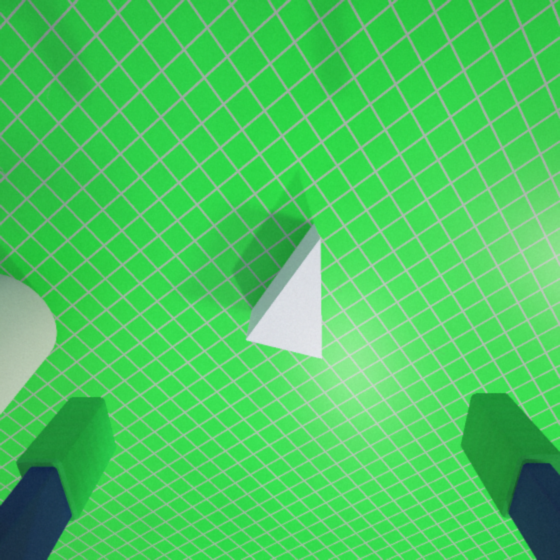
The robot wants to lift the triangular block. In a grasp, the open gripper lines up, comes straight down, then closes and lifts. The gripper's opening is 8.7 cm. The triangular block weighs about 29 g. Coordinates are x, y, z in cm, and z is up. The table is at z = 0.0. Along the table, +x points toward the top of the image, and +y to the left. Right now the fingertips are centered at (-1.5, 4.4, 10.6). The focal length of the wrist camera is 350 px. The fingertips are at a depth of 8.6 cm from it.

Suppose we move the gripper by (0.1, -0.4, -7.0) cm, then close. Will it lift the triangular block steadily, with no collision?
No

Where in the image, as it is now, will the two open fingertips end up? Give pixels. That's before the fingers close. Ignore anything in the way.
(194, 302) and (395, 300)

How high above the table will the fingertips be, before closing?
3.6 cm

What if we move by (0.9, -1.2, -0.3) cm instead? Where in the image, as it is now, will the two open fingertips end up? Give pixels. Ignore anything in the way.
(157, 387) and (514, 384)

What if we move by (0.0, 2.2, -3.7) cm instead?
(97, 345) and (349, 342)

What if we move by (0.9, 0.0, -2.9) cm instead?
(149, 331) and (424, 328)

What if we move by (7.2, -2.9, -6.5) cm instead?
(244, 121) and (496, 116)

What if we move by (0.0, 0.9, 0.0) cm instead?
(74, 423) and (426, 420)

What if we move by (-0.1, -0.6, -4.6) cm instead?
(184, 335) and (418, 332)

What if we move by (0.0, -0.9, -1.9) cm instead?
(169, 375) and (461, 372)
